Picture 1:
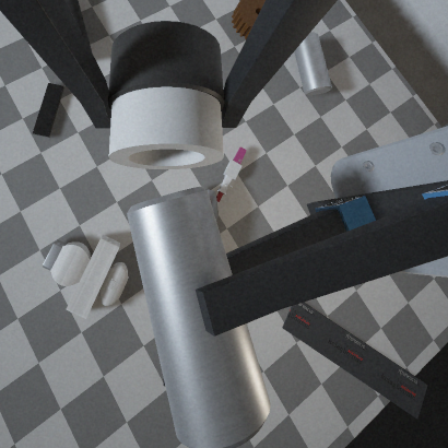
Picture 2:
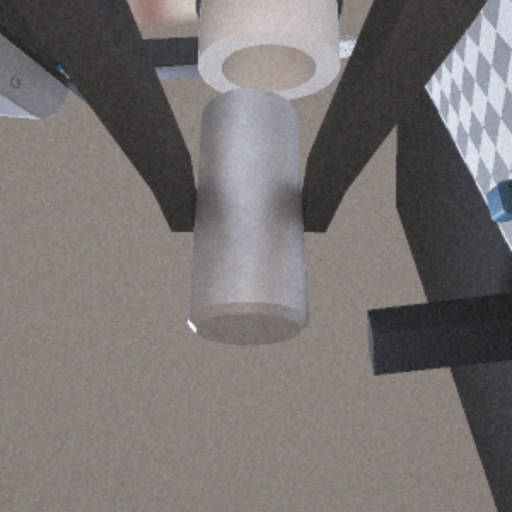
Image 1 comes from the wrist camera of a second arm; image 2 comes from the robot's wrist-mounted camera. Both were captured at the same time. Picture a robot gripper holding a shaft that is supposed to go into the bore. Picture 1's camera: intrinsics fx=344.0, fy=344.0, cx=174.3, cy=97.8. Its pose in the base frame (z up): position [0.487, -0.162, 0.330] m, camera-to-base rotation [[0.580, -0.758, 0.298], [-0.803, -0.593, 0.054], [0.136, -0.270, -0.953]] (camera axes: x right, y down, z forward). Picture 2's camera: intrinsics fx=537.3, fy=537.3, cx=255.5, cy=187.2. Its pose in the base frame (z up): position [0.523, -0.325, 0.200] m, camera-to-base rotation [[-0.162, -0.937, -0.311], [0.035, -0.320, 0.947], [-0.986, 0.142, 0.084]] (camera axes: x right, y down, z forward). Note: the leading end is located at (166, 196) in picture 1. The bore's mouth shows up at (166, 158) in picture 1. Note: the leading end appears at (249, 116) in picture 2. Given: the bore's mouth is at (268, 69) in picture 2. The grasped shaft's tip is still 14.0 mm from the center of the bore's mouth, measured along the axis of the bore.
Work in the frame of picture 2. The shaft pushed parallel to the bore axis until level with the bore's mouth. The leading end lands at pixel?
(249, 72)

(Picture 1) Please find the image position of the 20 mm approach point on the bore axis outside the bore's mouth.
(166, 217)

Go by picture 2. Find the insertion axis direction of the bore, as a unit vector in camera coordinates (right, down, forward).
[0.01, -0.96, 0.29]

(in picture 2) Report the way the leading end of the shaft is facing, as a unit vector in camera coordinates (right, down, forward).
[0.00, -0.85, 0.53]

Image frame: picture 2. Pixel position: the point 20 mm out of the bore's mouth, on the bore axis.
(268, 133)

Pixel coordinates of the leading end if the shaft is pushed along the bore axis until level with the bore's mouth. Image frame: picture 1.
(165, 154)

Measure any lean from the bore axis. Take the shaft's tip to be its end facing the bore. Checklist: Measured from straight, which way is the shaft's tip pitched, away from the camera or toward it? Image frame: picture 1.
The tip is pitched 4° toward the camera.

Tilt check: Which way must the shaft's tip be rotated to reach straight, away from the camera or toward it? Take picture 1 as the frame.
The tip must be rotated 4° away from the camera.

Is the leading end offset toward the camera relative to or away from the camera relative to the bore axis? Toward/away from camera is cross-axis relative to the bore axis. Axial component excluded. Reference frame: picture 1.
Toward

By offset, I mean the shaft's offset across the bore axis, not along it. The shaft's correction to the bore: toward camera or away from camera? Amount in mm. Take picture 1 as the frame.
Away from camera, 5.7 mm.

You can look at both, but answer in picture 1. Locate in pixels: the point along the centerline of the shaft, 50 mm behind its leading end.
(211, 370)

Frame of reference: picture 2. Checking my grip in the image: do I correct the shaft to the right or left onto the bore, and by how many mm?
Right, 5.5 mm

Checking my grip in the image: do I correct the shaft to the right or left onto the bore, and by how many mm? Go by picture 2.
Right, 5.5 mm
